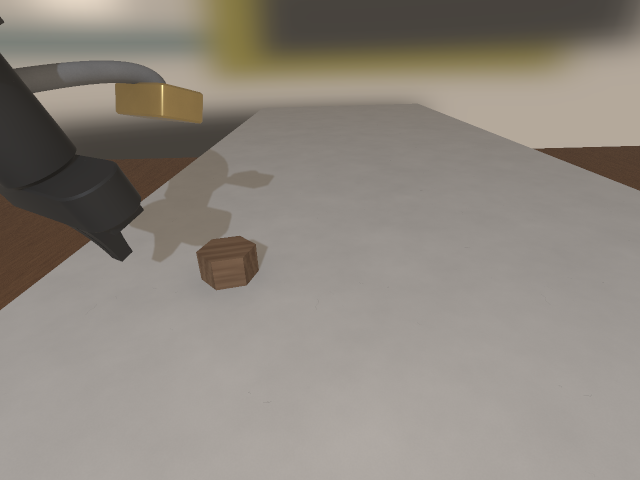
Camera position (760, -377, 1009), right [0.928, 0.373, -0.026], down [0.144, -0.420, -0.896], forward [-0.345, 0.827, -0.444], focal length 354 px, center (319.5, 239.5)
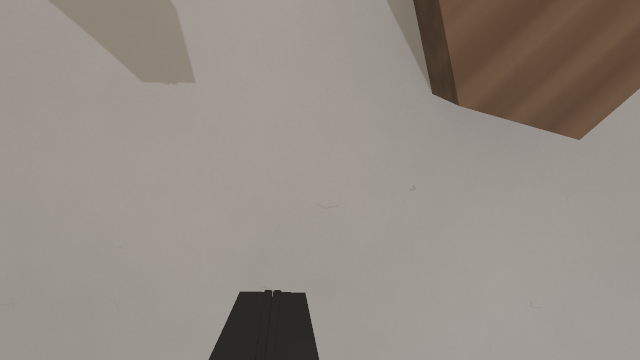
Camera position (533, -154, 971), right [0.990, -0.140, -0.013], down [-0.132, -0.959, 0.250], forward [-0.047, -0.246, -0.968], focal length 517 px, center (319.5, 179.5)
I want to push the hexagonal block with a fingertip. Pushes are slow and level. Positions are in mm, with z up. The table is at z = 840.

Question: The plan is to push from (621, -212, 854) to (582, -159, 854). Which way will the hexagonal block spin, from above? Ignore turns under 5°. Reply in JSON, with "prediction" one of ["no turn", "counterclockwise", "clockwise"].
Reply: {"prediction": "no turn"}
